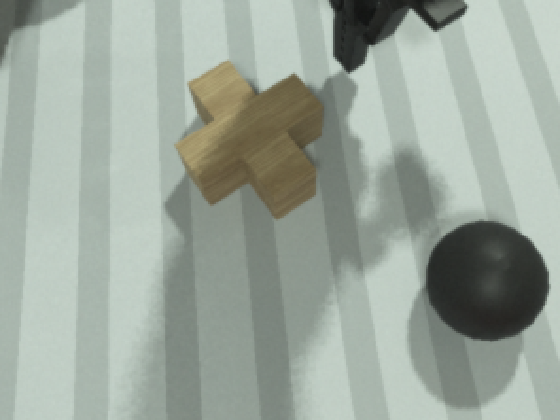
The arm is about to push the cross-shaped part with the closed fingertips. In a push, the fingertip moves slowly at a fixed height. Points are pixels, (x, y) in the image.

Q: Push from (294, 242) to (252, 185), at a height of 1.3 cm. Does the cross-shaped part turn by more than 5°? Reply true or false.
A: true
